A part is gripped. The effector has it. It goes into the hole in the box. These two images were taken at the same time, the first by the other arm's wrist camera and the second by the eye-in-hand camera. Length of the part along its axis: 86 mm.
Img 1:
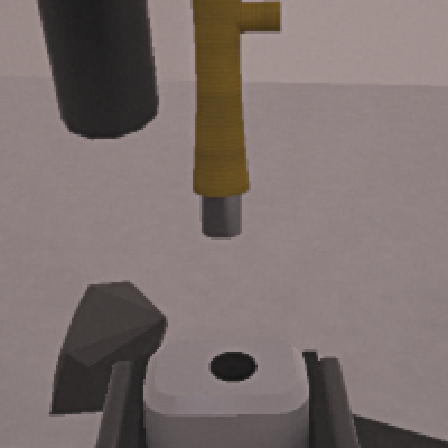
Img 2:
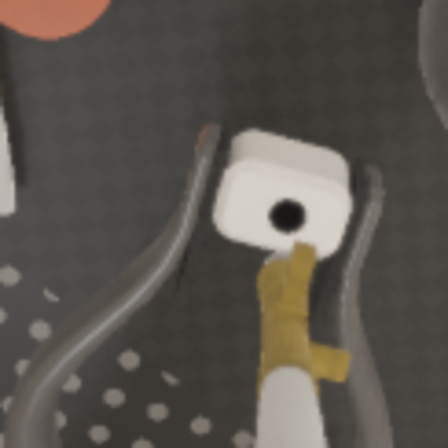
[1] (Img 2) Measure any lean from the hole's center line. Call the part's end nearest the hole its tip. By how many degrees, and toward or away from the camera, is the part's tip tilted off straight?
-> 6 degrees, away from the camera.
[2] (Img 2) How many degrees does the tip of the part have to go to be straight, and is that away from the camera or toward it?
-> 6°, toward the camera
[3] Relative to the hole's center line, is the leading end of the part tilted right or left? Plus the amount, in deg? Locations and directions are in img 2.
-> Left, 2°
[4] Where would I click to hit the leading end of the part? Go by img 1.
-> [221, 231]
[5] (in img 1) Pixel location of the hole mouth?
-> [233, 366]
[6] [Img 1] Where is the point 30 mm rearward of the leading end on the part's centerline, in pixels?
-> [217, 20]
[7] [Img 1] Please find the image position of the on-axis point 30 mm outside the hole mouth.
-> [227, 175]
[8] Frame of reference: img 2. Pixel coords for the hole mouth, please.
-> [287, 216]
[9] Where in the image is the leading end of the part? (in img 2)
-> [281, 267]
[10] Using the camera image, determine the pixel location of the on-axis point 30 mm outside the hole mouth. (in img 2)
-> [285, 299]
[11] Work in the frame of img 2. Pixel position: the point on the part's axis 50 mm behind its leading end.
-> [289, 425]
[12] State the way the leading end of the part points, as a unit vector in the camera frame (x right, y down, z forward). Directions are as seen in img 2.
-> [-0.02, -0.23, 0.97]
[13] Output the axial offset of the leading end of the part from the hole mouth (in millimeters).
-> 21 mm
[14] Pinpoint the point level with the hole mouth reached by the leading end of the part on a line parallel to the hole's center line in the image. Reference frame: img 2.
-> [283, 211]
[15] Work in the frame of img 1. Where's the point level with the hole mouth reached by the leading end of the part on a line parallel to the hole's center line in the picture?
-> [226, 363]
